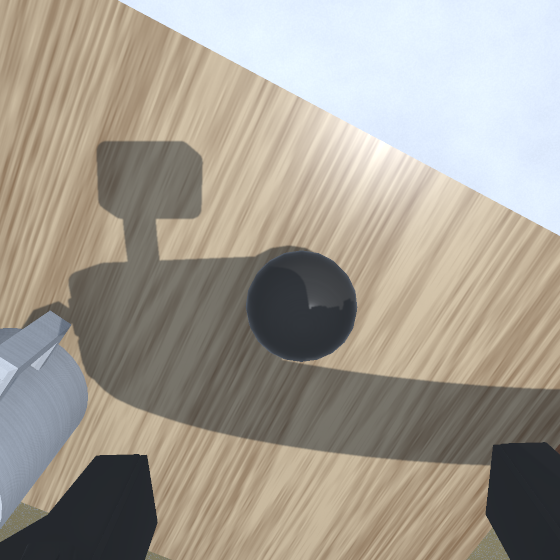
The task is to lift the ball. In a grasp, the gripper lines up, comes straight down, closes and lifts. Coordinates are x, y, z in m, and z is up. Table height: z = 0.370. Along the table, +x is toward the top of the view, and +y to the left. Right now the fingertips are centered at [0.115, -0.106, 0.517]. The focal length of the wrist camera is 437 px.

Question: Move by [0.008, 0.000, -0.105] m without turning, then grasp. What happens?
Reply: It slips out of the fingers as they lift.
